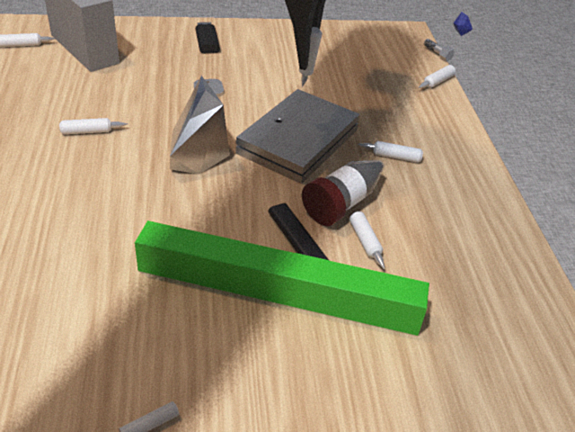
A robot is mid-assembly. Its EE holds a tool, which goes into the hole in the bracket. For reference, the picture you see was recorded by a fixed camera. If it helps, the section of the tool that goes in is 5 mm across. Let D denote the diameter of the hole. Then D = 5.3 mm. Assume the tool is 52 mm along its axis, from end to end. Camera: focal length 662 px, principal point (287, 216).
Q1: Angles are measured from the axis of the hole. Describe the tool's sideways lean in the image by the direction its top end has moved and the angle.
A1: Right, 5°

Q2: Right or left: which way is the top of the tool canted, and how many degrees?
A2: Right, 5 degrees

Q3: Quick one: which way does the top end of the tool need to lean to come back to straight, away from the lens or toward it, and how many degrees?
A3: Away from the lens, 9°

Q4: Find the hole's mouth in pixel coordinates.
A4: (278, 120)

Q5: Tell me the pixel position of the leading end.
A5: (302, 86)

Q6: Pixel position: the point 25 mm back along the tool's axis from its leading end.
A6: (308, 60)

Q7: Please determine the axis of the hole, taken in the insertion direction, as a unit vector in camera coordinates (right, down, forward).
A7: [-0.07, 0.74, 0.67]

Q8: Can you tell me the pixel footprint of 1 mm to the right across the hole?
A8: 1.3

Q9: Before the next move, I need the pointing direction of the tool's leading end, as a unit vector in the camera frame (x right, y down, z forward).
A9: [-0.16, 0.62, 0.77]

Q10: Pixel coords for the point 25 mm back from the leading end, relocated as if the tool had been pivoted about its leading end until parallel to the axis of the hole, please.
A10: (305, 57)

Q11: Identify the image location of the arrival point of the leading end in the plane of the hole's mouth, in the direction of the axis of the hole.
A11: (298, 121)
